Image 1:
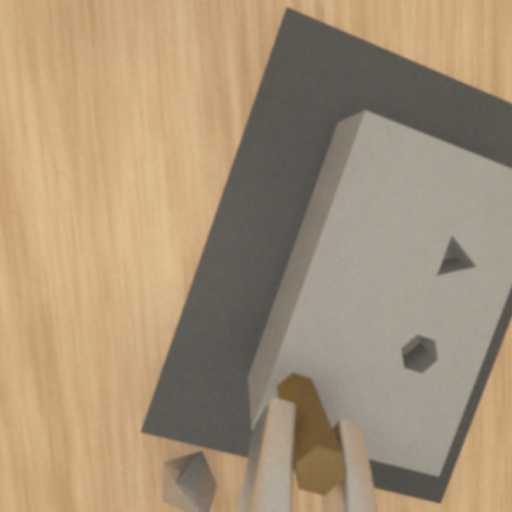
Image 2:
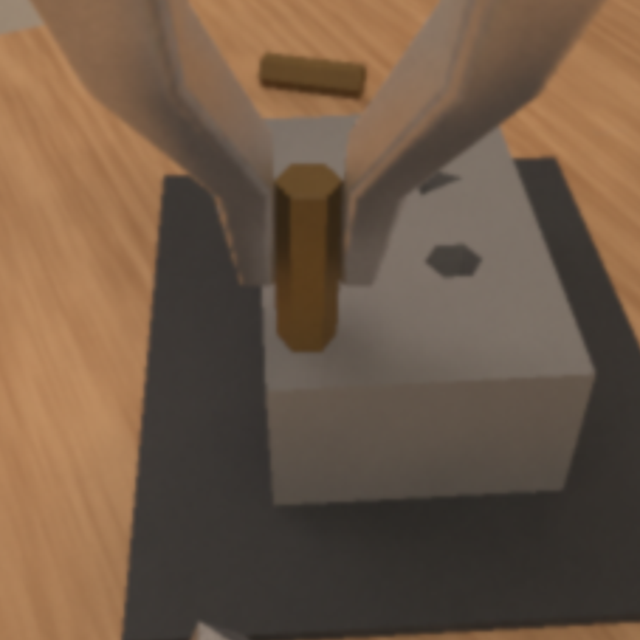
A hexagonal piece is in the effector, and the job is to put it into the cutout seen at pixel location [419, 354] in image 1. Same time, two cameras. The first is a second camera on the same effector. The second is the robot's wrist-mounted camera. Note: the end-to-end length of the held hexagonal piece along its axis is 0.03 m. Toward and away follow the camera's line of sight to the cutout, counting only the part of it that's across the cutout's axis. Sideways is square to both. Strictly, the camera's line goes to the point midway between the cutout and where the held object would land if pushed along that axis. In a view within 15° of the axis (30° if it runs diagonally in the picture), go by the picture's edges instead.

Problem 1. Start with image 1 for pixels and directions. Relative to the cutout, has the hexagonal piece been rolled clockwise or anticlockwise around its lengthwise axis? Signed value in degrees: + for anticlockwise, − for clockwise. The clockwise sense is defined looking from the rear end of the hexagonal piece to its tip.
-3

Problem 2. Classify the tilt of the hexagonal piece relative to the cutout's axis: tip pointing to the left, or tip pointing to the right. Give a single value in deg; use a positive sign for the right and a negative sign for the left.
-1

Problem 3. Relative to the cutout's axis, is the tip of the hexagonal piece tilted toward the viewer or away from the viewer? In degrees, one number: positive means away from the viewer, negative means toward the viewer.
-1

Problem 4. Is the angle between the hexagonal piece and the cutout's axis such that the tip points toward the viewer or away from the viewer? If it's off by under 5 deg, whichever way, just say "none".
none
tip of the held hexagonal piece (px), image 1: (295, 391)
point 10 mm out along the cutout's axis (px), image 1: (436, 370)
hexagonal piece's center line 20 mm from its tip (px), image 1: (310, 438)
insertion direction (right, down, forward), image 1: [-0.16, -0.11, 0.98]
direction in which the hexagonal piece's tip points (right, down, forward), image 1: [-0.18, -0.12, 0.98]
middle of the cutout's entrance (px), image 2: (453, 260)
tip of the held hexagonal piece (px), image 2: (306, 334)
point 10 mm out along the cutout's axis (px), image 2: (459, 214)
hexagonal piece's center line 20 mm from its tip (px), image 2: (307, 237)
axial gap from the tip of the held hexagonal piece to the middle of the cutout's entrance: 0 mm
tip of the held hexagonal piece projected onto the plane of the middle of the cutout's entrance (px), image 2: (306, 335)
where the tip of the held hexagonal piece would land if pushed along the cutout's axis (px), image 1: (295, 390)

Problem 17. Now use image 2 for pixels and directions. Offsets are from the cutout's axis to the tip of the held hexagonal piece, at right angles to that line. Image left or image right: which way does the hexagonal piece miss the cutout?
Image left

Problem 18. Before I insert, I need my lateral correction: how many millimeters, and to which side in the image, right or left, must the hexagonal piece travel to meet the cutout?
25 mm, right
